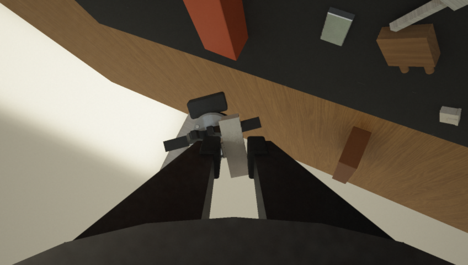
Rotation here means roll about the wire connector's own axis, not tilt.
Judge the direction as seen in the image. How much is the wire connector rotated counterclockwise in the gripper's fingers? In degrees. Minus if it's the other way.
11.6
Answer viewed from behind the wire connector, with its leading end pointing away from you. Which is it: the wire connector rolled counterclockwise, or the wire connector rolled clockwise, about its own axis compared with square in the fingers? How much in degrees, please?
11.6° counterclockwise
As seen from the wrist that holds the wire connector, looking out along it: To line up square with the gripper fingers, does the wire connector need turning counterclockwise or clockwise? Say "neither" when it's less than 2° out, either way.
Clockwise
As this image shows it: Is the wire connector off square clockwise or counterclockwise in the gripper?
Counterclockwise
